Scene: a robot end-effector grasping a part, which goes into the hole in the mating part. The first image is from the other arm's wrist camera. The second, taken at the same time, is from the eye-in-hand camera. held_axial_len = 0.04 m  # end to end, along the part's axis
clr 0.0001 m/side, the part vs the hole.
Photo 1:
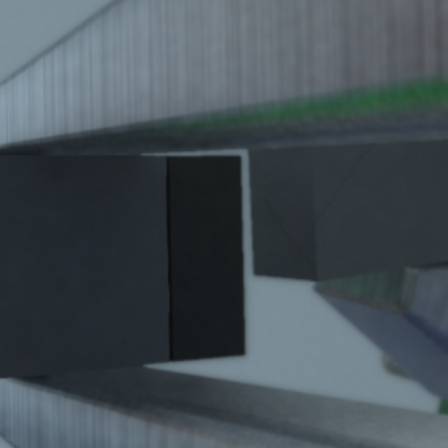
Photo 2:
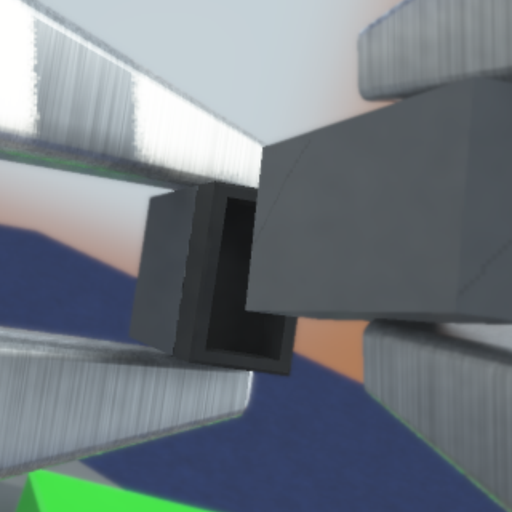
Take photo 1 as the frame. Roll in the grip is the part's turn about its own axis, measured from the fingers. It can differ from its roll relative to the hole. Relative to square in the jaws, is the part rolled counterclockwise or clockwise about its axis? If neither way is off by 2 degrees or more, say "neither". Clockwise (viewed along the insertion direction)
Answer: Clockwise

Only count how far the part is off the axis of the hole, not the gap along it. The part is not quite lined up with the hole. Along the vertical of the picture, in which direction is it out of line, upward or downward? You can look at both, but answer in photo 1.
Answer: Upward

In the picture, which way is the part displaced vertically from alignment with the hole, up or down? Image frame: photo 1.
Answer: Up

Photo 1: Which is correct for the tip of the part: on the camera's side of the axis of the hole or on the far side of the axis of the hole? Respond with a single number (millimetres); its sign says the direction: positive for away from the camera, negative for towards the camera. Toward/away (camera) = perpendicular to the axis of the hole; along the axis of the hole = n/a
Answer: 0.2

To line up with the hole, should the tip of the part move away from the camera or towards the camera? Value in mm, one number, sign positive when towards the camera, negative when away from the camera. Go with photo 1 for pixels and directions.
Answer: 0.2

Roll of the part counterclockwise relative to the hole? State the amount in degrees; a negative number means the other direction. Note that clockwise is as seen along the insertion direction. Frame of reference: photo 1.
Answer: 1

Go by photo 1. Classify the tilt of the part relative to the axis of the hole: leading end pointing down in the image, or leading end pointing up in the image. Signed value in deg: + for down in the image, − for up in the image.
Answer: 4

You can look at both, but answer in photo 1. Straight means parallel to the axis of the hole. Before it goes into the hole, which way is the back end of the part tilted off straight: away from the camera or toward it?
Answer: The back end is tilted 5° away from the camera.

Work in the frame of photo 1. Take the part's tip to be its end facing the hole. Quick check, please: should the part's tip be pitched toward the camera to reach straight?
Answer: No

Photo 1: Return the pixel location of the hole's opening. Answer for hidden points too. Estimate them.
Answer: (205, 252)

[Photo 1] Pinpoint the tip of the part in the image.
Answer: (280, 202)

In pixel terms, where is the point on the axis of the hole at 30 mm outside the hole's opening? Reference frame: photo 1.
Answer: (419, 242)

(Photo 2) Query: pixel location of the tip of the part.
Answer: (291, 233)

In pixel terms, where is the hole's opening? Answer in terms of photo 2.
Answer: (253, 279)

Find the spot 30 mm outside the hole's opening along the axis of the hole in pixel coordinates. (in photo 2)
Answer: (345, 287)

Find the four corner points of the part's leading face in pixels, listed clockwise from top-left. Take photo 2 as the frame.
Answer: (262, 147), (336, 159), (320, 320), (245, 310)

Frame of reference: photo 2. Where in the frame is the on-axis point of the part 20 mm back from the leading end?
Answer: (382, 220)

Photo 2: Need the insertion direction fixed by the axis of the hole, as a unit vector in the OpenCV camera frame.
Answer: [-0.19, 0.07, 0.98]

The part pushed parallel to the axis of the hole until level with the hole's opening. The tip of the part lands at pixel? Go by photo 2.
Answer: (263, 234)

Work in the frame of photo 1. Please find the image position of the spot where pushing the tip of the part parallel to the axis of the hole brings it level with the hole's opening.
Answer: (201, 204)
